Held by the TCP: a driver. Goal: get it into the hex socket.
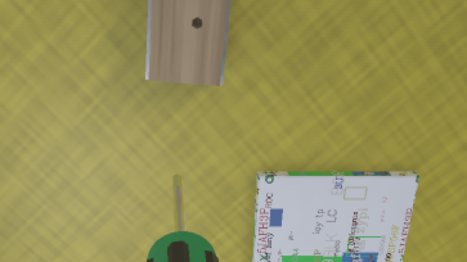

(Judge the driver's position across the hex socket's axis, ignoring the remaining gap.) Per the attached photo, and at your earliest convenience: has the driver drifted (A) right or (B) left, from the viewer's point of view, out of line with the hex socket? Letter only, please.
B

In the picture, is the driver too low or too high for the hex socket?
It's too low in the picture.

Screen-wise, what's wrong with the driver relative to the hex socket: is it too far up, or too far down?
It's too far down on the screen.

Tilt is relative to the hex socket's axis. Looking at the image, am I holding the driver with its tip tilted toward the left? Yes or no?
Yes

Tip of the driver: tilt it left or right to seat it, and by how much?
Right by 2°

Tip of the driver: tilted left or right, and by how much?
Left by 2°
